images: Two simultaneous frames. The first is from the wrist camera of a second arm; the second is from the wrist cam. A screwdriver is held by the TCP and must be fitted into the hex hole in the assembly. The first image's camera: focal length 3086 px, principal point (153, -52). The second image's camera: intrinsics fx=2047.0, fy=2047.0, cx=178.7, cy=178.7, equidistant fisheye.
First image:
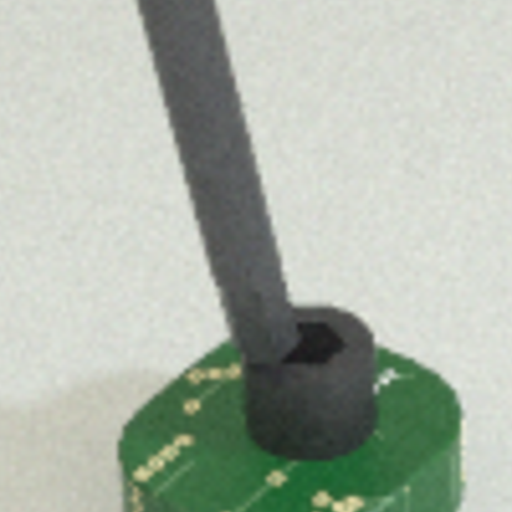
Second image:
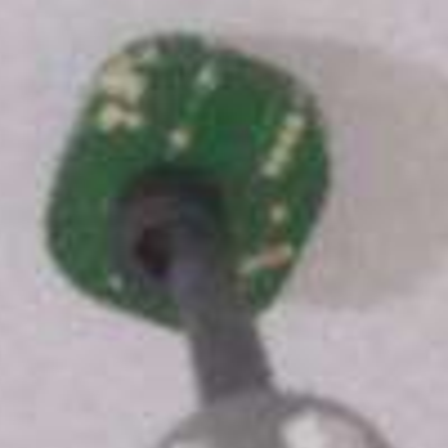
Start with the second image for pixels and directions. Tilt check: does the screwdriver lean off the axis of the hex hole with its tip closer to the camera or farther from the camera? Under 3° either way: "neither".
farther
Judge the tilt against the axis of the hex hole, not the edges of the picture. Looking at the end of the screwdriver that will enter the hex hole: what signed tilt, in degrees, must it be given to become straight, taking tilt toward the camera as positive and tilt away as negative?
10°
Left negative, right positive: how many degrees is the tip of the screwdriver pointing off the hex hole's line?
-5°
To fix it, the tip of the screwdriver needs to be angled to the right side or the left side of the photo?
It needs to be angled to the right side.
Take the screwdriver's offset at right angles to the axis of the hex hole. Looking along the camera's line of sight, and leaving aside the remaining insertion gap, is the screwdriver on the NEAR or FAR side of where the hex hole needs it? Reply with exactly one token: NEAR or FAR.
NEAR
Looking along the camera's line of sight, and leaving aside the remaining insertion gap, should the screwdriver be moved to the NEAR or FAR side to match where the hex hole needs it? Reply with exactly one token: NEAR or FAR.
FAR
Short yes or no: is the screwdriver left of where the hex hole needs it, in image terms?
No
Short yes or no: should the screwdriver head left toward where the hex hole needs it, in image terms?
Yes
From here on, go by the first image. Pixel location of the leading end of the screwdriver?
(266, 343)
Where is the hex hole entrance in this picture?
(307, 343)
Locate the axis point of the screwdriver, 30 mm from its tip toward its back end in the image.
(201, 97)
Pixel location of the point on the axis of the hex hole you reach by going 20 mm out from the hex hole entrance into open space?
(297, 162)
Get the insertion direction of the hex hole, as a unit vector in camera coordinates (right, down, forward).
[0.07, 0.87, 0.49]
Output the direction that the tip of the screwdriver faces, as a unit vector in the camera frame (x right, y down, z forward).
[0.21, 0.78, 0.59]
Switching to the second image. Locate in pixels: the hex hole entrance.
(166, 251)
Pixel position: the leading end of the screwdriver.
(198, 237)
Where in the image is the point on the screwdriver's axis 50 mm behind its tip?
(241, 411)
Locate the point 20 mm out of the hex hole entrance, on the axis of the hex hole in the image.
(157, 343)
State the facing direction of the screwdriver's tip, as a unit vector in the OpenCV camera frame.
[-0.06, -0.25, 0.97]
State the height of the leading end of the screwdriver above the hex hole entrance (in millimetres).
1.0 mm
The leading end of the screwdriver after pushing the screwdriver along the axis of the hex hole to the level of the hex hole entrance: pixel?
(198, 233)
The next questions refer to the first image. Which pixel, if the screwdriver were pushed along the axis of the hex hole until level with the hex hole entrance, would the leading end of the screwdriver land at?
(266, 352)
